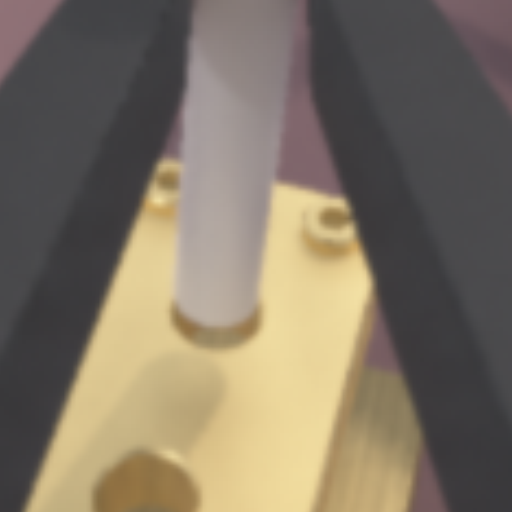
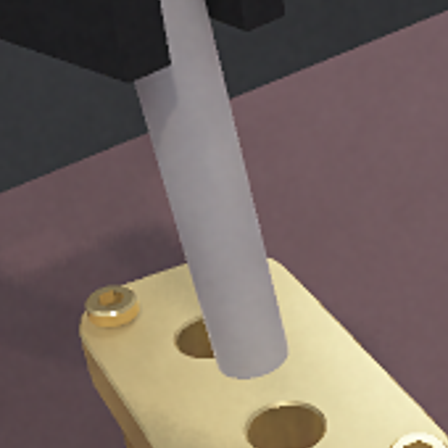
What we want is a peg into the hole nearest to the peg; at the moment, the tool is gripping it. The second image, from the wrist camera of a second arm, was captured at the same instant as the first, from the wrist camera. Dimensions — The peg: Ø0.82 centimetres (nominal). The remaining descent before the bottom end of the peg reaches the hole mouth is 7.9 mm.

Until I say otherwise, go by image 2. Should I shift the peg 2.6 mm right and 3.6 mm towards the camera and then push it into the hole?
No. Swing the peg's upper end 6° right, pivoting on its leading end. Then make that move, and slide it straight in.
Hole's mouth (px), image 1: (217, 310)
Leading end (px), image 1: (216, 289)
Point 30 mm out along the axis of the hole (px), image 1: (219, 71)
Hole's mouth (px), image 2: (285, 427)
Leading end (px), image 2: (252, 356)
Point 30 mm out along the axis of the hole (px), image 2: (256, 194)
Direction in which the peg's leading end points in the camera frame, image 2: [0.16, 0.75, 0.64]
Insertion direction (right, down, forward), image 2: [0.06, 0.74, 0.67]
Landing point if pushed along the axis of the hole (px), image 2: (260, 410)
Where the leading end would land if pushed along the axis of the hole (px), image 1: (215, 347)
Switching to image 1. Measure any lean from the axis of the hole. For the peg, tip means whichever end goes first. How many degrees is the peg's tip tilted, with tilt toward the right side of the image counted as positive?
-3°
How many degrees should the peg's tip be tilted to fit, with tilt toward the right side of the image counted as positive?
3°
